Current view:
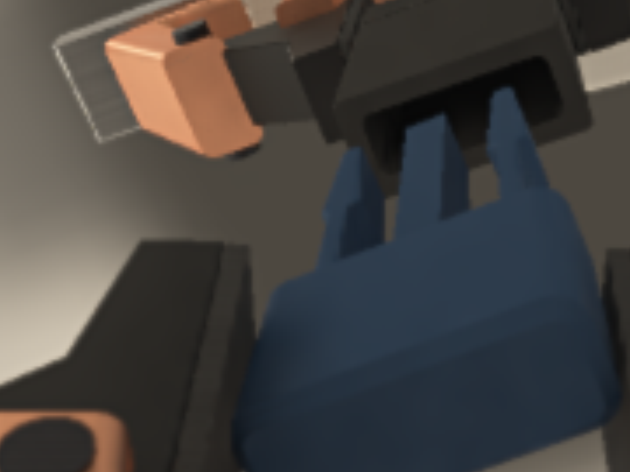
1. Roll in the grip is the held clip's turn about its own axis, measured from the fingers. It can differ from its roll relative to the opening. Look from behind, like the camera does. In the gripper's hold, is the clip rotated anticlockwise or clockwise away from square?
It's rotated anticlockwise by 24 degrees.
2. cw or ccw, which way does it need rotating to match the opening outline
cw
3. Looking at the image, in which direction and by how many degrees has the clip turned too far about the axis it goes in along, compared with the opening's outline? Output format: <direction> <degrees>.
counterclockwise 2
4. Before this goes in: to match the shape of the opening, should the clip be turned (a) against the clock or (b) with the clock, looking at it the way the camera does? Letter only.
b
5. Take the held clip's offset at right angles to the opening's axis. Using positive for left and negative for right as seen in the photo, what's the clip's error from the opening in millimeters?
+2.0 mm
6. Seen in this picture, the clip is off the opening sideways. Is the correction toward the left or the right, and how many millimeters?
Toward the right, 2.0 mm
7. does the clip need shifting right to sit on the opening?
yes
